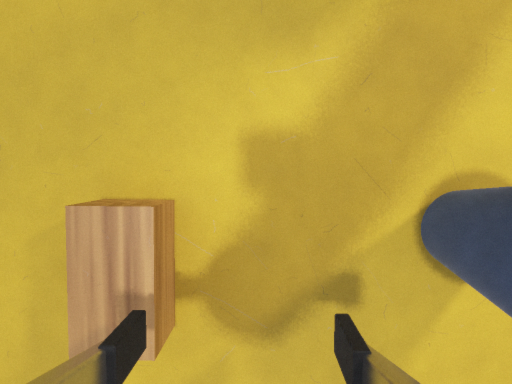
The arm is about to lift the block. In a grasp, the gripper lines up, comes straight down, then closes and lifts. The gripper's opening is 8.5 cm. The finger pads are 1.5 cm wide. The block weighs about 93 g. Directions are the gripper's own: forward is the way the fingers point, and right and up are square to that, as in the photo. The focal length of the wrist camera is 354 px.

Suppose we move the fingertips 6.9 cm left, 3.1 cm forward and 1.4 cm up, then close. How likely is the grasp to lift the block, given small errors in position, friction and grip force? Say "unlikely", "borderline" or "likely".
likely

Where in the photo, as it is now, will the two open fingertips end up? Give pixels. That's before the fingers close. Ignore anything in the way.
(39, 275) and (194, 278)

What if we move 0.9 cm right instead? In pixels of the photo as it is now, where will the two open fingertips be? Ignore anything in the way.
(166, 329) and (354, 333)

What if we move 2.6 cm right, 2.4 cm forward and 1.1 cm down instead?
(211, 329) and (375, 332)

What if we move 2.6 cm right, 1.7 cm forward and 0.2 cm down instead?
(208, 317) and (378, 320)
